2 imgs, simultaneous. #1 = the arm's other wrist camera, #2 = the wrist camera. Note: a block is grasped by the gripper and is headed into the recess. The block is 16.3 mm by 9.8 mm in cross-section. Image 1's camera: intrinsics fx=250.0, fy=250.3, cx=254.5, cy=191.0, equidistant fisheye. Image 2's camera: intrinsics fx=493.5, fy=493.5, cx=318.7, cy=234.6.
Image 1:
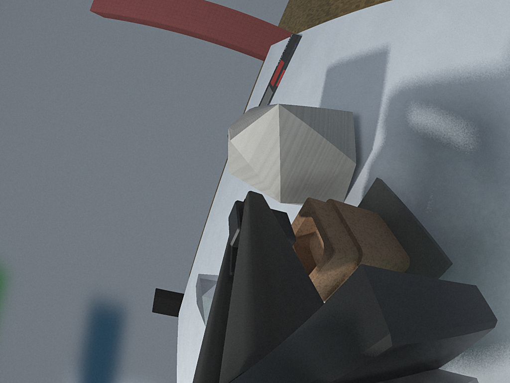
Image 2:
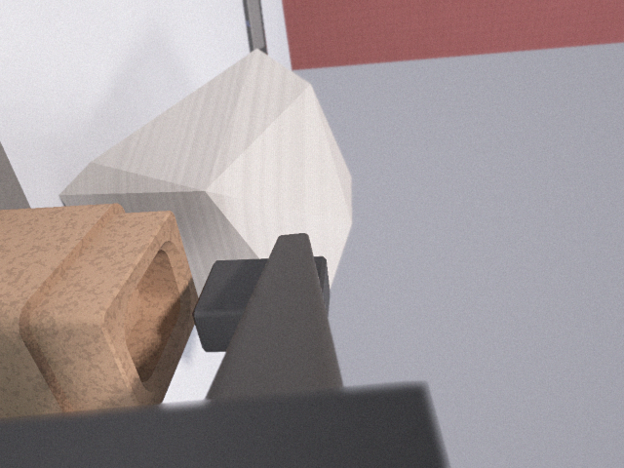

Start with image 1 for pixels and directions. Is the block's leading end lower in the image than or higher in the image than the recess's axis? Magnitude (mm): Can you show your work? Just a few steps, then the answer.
Leading end at (286, 234), recess at (304, 244)
Gap along the axis ≈ 7.6 mm
Pushed straight in, it lands at (303, 237)
Its miss has a component of 6.6 px up in the image
Scale that way ≈ 2.52 px/mm
Offset = 6.6 / 2.52 = 2.6 mm
Answer: higher, 2.6 mm

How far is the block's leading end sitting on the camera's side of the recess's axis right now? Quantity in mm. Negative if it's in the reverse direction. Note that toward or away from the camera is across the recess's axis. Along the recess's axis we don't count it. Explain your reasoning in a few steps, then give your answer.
Image 1: leading end at (286, 234), recess at (304, 244)
Image 2: leading end at (208, 304), recess at (162, 312)
Let g be the gap along the axis, d the offset away from image 1's camera, and s the offset downward in image 1
s ≈ -2.6 mm
In image 1 it looks 7.4 mm out along the axis: 0.86 g + 0.52 d + 0.01 s = 7.4
In image 2 it looks -1.2 mm across the axis (down is positive): -0.98 d - 0.19 s = -1.2
Solving: g = 7.6 mm, d = 1.7 mm
Answer: -1.7
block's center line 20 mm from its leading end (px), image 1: (238, 223)
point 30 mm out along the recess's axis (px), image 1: (231, 229)
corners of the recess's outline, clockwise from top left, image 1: (306, 210), (324, 251), (301, 280), (288, 238)
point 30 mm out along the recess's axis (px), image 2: (326, 307)
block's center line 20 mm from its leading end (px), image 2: (315, 301)
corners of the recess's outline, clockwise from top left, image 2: (171, 240), (191, 305), (152, 393), (123, 320)
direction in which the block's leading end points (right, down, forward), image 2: [-0.99, 0.05, 0.11]
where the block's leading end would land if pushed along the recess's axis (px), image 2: (169, 305)
